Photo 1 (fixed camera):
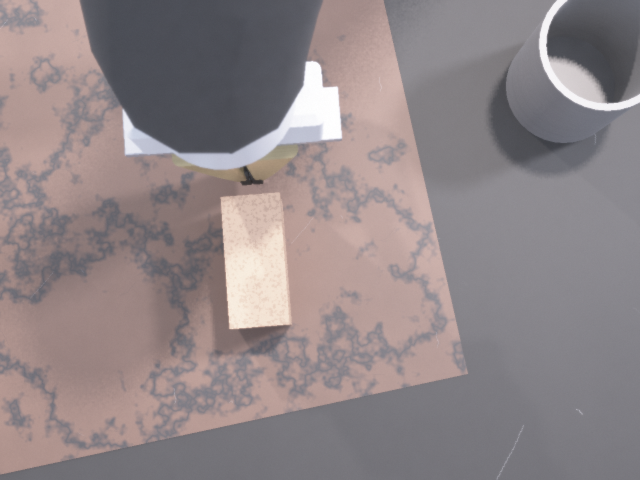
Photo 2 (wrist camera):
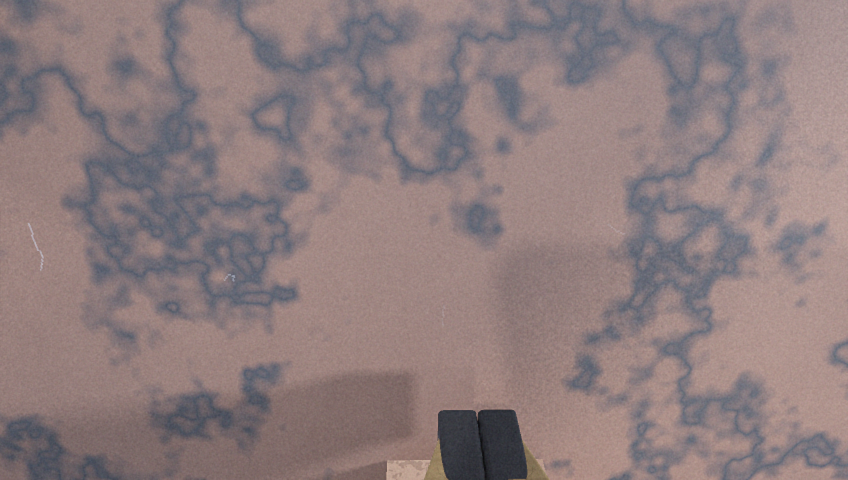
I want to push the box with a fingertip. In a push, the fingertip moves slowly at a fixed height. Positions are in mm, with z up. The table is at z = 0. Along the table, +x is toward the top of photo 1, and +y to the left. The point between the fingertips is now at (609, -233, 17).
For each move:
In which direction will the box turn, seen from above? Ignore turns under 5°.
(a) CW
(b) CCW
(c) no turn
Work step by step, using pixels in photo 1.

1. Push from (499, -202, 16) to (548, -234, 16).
Center of mass: (257, 263)
Path: (194, 364) to (252, 276)
Looking along the push, its line passes 1 mm right of the center of mass.
The fingertip meets that side 52° from head-on, so it slides along it, and the force ends up right of the center of mass.
That turns it counterclockwise.
Answer: b
